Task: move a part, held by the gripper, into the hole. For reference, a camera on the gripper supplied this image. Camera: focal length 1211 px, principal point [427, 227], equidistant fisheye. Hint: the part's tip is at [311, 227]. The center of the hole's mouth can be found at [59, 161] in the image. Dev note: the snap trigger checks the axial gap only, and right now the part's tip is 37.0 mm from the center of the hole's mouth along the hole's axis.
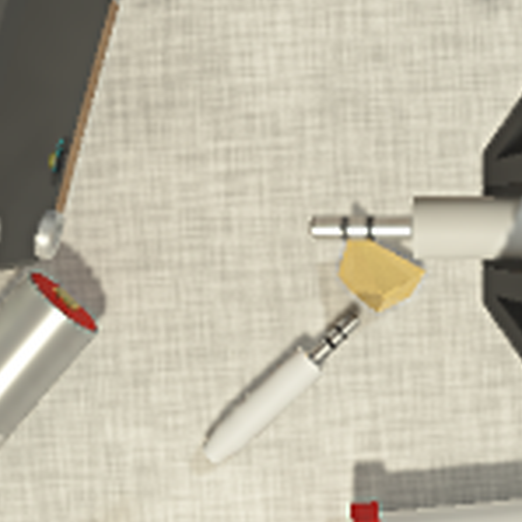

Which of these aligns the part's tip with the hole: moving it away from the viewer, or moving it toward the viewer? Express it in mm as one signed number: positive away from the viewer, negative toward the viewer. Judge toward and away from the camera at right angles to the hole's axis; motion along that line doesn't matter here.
2.3

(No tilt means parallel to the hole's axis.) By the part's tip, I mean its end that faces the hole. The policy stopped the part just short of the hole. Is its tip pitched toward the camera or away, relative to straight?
Its tip is pitched away from the camera.

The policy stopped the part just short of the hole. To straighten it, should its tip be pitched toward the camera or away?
Its tip should be pitched toward the camera.

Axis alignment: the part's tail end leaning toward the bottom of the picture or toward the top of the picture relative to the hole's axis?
up

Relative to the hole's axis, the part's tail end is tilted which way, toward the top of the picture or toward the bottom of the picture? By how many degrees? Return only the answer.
up, 15°

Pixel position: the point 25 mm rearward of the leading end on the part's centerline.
[494, 227]

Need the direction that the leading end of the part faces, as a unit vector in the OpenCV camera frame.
[-1.00, 0.00, 0.04]

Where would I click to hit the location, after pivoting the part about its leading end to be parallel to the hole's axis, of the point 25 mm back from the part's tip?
[486, 273]

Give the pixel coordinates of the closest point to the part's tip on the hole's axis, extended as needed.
[311, 228]

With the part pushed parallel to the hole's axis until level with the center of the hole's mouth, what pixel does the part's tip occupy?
[55, 159]
